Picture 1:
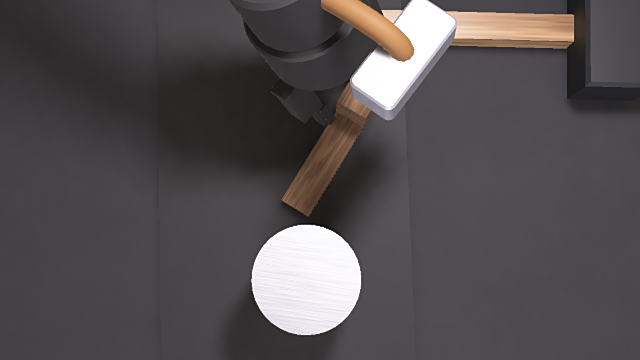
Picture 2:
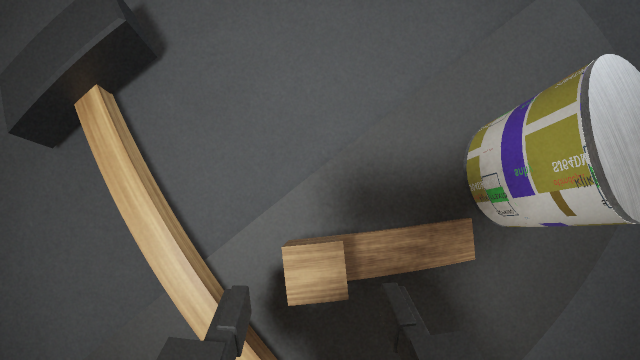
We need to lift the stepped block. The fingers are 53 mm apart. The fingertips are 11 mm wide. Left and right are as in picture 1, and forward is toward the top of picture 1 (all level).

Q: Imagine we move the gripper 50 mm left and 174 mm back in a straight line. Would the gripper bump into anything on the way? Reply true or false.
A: true
